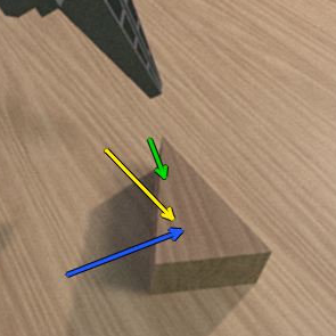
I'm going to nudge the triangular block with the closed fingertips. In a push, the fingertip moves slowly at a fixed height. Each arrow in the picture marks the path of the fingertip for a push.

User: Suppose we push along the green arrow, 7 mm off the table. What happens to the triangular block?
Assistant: It slides along with almost no turn.

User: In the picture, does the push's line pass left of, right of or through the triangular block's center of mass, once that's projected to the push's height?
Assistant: Through it

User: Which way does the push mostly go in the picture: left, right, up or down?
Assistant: down
